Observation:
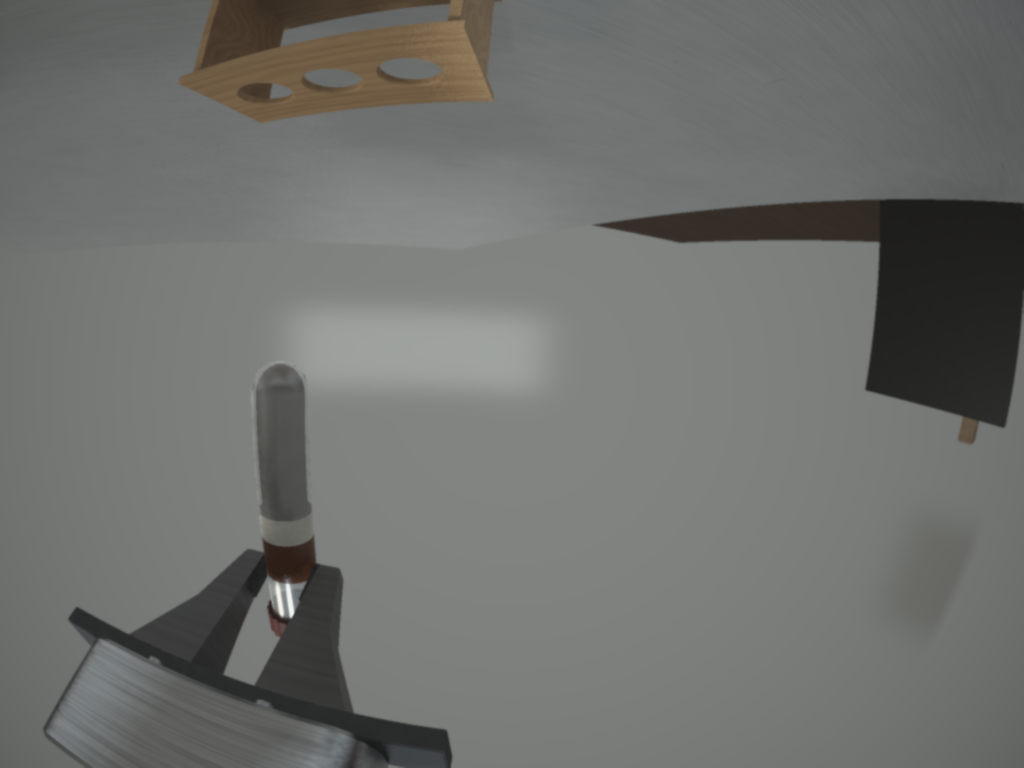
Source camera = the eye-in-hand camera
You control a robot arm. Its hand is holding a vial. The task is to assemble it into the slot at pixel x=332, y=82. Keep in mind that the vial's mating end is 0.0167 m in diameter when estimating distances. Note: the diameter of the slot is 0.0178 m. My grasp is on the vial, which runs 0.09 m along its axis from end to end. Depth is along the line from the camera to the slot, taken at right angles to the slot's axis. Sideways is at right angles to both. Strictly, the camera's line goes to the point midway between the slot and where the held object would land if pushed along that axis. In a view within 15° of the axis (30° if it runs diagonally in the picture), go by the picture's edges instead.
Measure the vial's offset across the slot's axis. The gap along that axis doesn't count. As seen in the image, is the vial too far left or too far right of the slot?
Too far left
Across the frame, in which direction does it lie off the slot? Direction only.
left
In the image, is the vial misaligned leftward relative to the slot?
Yes
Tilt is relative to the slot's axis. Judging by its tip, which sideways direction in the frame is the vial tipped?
Right
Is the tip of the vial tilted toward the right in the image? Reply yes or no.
yes
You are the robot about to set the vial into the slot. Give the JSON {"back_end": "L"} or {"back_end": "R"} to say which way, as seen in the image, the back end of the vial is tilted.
{"back_end": "L"}
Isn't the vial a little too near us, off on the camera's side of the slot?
Yes
